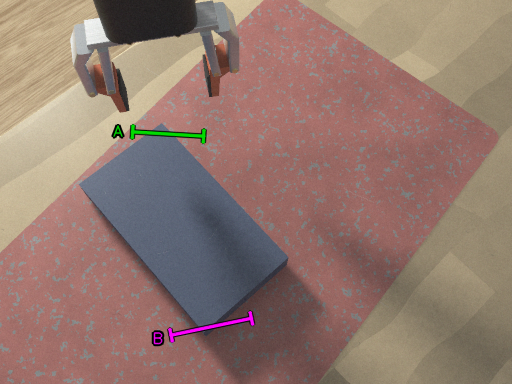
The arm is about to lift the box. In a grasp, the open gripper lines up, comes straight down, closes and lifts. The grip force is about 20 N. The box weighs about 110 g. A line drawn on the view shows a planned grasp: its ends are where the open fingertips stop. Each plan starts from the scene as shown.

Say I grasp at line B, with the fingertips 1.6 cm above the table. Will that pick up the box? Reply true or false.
false

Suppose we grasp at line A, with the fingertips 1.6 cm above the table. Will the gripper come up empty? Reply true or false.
true
